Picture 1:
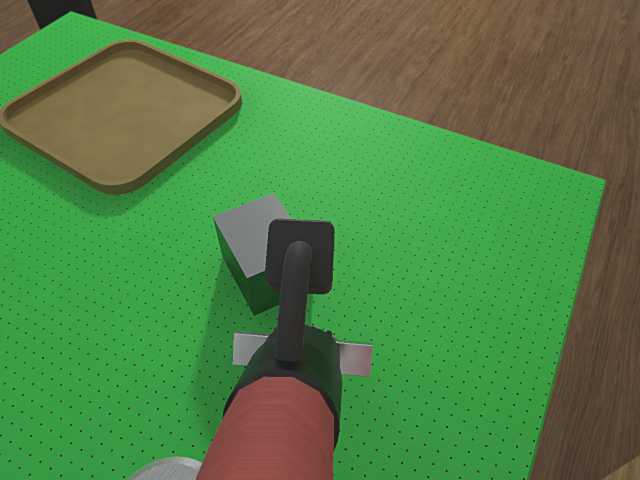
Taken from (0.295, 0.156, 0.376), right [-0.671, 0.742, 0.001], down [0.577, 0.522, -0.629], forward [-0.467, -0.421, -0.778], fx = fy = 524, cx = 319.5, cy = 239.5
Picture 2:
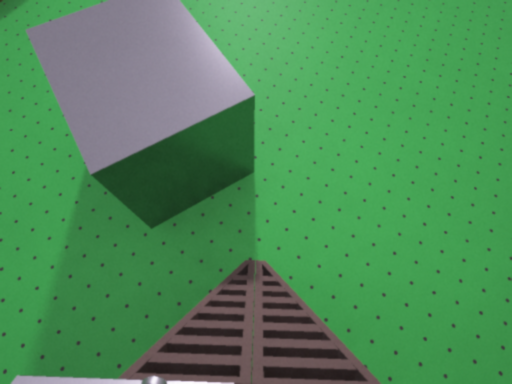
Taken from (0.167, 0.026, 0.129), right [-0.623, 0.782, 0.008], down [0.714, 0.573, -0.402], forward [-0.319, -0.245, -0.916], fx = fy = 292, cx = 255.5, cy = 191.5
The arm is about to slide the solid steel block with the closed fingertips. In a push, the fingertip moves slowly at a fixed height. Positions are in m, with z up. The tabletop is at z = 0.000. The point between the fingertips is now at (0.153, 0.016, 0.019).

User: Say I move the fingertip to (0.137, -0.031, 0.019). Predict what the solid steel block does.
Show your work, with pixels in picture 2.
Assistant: The push goes from (255, 268) to (191, 168).
In picture 2, it goes mostly up.
The center of mass is at (157, 111). Projected to the push's height, it's at (163, 124).
The push's line passes through the center of mass.
Pushing up, through the center of mass, slides it with almost no turn.
Answer: It slides along with almost no turn.
